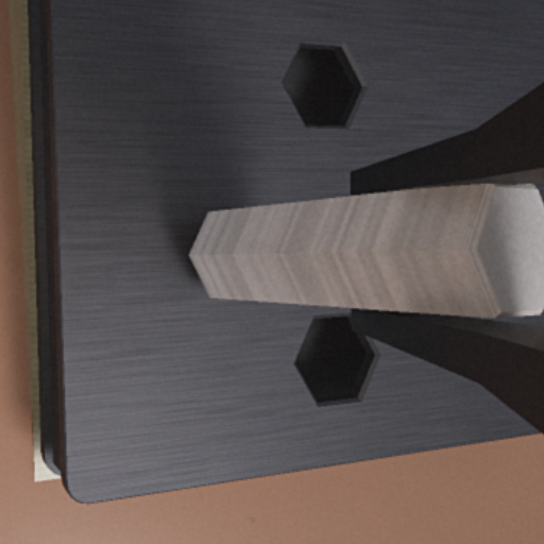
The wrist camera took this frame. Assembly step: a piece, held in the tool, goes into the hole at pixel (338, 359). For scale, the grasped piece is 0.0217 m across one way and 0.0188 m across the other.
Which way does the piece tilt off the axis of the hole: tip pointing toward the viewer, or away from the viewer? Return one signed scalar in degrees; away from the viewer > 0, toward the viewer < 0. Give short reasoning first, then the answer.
Tip at (226, 254)
50 mm back along its center line: (431, 250)
If it were straight, that would be at (390, 257)
The difference has a component of 44.1 px away from the viewer
At about 5.25 px/mm, that's 44.1 / 5.25 = 8.4 mm
Its rear end leans asin(8.4 / 50) = 10° that way, so its tip points toward the viewer
So: -10
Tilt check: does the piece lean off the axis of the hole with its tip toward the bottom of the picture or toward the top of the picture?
Down
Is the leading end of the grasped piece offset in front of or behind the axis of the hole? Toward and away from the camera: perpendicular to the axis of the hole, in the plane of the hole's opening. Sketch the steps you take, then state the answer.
Tip at (226, 254), hole at (338, 359)
Gap along the axis ≈ 3.9 mm
Pushed straight in, it lands at (217, 254)
Its miss has a component of 132.1 px toward the viewer
Scale that way ≈ 3.67 px/mm
Offset = 132.1 / 3.67 = 36.0 mm
So: In front
